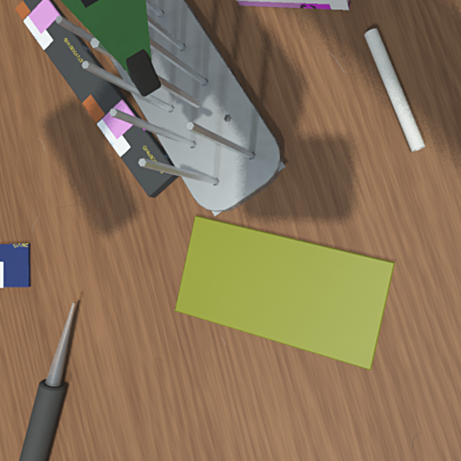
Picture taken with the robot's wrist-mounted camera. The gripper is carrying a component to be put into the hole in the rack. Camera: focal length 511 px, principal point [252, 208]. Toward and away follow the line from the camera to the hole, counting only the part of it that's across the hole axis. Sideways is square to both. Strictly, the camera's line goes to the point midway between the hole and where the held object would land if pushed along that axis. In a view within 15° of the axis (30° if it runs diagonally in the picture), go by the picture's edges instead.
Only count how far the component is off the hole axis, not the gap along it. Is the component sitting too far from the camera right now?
Yes
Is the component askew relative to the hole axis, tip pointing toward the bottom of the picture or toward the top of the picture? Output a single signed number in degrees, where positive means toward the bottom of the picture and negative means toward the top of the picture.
0
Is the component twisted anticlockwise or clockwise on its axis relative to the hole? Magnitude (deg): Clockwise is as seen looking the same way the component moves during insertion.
Can't tell exactly from this view: somewhere between 3° clockwise and 35° anticlockwise. I'd look again from closer, or from another side.
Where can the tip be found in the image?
[198, 104]
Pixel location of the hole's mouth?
[227, 118]
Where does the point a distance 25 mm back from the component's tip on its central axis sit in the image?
[171, 88]
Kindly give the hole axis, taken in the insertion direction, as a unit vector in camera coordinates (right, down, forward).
[0.30, 0.05, 0.95]
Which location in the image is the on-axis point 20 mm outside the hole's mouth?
[211, 108]
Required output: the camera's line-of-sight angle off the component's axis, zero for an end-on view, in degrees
27
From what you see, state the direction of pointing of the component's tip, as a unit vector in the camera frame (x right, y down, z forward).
[0.30, 0.05, 0.95]
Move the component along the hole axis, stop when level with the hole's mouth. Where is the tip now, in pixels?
[224, 120]
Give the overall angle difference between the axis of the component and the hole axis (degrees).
0
